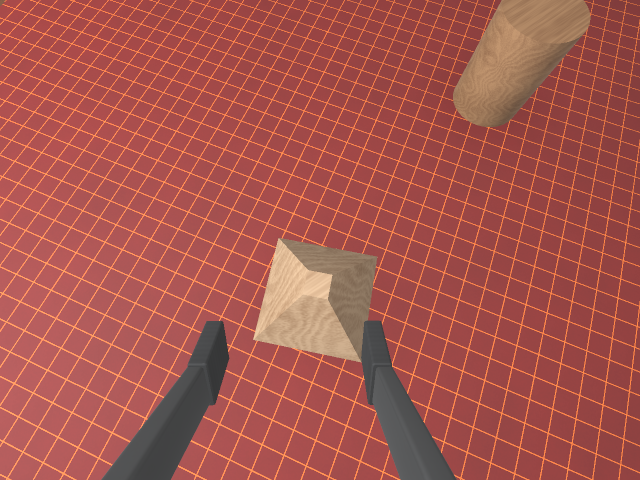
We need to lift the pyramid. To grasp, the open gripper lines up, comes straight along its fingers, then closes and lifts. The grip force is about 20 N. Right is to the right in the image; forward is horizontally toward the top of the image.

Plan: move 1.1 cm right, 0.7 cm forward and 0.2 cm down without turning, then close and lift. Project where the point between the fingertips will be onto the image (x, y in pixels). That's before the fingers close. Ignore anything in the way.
[320, 325]

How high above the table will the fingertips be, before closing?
2.4 cm

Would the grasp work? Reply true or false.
false

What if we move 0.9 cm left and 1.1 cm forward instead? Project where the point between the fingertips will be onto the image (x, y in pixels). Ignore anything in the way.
[275, 314]

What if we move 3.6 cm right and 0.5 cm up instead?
[376, 339]

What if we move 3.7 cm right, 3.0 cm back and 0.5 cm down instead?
[380, 413]

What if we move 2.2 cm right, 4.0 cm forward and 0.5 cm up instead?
[343, 249]

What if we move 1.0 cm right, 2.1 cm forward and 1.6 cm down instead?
[317, 298]
